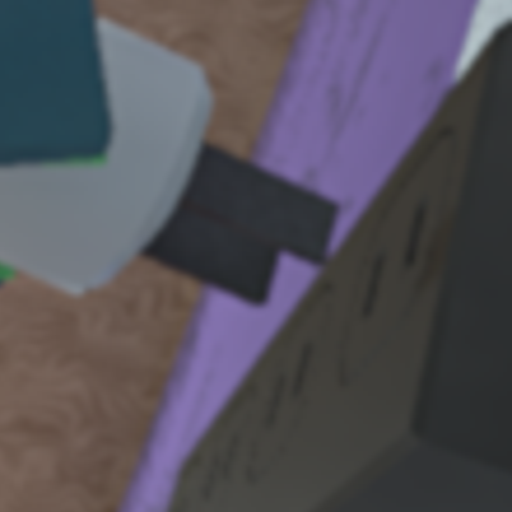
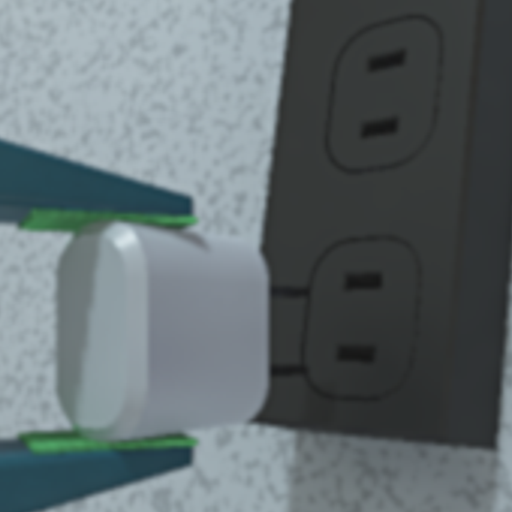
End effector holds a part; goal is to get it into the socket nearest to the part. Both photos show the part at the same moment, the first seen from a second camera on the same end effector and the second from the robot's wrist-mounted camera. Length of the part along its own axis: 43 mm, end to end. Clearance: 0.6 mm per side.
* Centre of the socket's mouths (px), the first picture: [393, 258]
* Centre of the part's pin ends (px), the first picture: [300, 259]
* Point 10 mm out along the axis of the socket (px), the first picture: [300, 224]
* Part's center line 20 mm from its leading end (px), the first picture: [111, 173]
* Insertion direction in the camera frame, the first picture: [0.94, 0.34, 0.02]
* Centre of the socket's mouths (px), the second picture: [358, 317]
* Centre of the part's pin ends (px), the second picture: [295, 331]
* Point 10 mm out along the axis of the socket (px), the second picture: [325, 305]
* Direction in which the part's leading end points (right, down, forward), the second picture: [0.64, 0.00, 0.77]
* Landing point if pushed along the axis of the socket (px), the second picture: [327, 341]
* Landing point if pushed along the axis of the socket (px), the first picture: [395, 293]
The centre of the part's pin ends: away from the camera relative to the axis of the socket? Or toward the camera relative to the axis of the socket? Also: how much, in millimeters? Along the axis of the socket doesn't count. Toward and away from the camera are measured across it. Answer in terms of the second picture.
Away, 4.5 mm
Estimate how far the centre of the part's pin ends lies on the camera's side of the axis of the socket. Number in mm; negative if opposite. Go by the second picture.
-4.5
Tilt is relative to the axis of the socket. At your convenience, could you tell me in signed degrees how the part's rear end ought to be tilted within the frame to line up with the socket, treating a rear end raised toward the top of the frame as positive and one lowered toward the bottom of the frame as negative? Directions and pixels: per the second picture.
+10.6°
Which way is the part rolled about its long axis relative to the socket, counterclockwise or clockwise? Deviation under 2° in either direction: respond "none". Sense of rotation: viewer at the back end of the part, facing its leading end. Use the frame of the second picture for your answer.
none
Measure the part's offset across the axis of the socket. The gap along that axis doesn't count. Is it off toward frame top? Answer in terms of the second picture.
No
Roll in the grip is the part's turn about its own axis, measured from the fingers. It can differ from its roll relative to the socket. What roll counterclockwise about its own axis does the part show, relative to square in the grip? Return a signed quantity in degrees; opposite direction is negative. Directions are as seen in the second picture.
0.0
